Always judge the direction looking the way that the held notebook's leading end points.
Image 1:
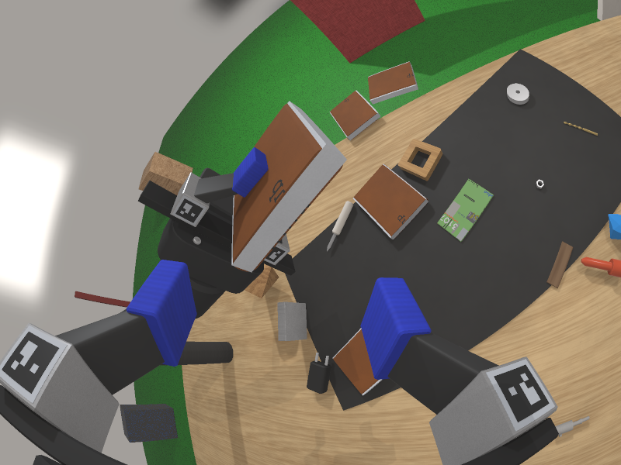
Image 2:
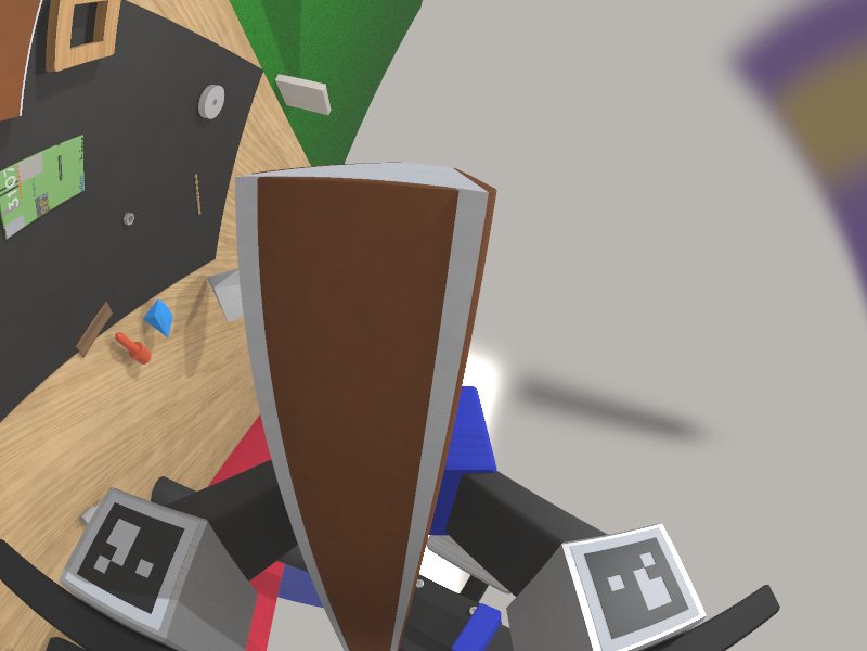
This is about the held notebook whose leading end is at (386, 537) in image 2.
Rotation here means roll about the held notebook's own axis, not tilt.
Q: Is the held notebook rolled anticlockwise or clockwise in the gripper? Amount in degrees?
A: clockwise, 4.8°

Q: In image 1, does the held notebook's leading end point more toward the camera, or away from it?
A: toward
